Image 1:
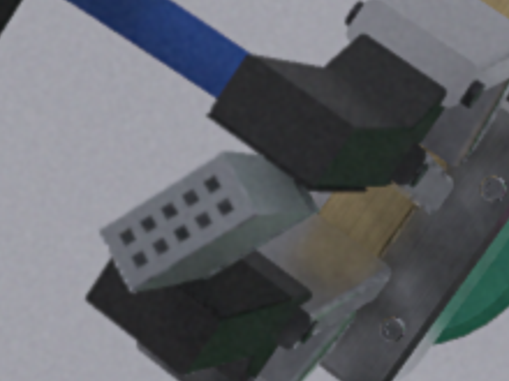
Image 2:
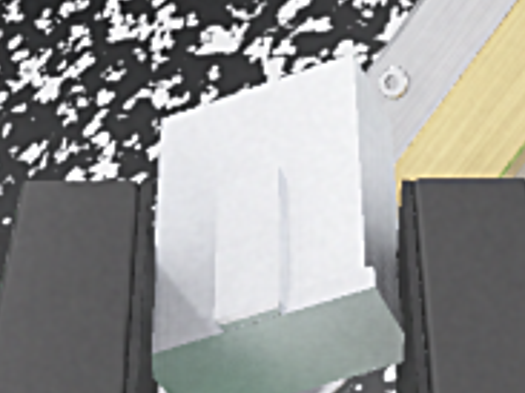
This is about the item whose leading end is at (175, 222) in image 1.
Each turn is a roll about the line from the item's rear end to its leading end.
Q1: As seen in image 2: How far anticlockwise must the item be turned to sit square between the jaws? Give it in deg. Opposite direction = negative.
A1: -24
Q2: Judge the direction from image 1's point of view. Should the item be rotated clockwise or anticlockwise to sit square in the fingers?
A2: anticlockwise
